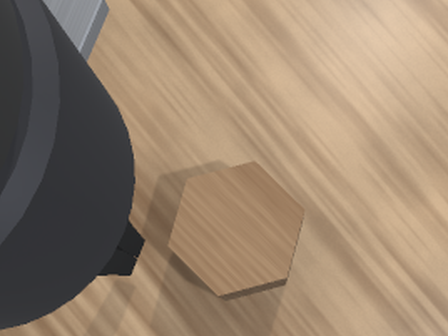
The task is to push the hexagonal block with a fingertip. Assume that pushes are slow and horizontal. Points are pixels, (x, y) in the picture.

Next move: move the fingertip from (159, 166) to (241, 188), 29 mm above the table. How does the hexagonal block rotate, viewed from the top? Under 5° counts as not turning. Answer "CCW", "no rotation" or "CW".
CW
